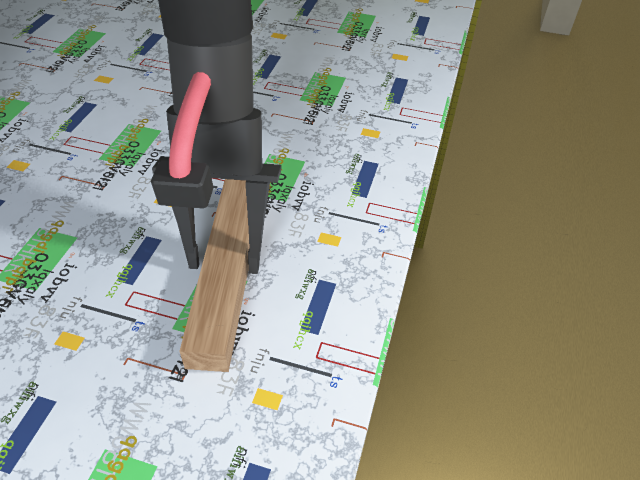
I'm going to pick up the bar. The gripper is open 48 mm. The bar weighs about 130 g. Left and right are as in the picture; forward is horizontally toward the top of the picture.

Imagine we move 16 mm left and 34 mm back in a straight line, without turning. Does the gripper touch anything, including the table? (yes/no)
yes
